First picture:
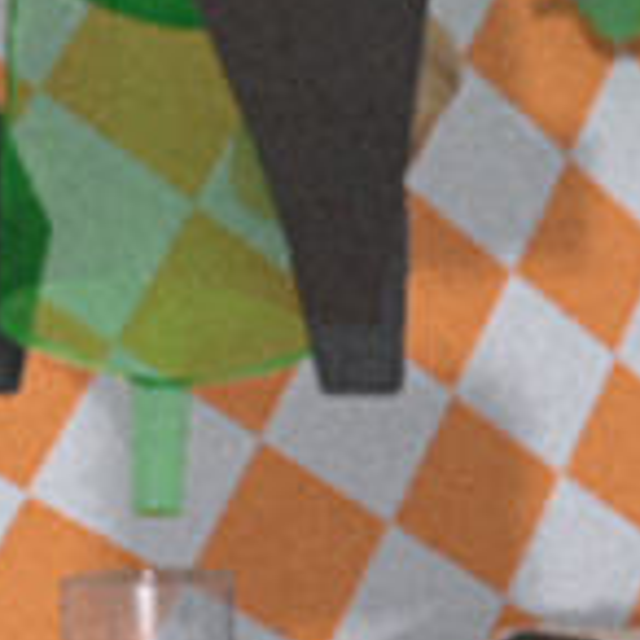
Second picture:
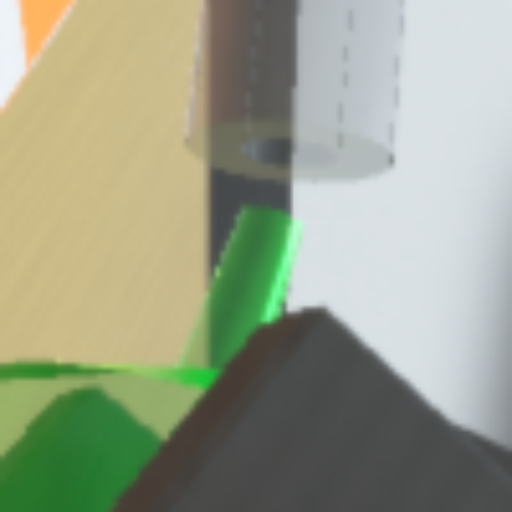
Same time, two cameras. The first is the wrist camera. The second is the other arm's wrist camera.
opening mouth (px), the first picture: (147, 576)
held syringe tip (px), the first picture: (156, 513)
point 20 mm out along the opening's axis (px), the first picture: (130, 255)
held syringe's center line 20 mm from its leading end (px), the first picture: (163, 214)
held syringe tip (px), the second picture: (273, 220)
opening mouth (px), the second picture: (291, 153)
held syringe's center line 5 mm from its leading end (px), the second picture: (241, 309)
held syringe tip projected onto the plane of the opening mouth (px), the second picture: (280, 147)
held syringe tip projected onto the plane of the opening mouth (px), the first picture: (159, 574)

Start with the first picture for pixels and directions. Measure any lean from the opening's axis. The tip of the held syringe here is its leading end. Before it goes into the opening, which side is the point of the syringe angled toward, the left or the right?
It's angled toward the left.

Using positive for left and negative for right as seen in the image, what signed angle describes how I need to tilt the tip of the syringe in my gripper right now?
-4.1°

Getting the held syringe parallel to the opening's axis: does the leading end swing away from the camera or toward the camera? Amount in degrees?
away, 13.3 deg

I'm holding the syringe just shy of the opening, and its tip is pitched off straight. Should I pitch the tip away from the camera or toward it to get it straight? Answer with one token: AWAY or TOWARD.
AWAY

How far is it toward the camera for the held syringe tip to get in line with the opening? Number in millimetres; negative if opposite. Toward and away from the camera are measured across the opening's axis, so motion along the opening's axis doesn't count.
1
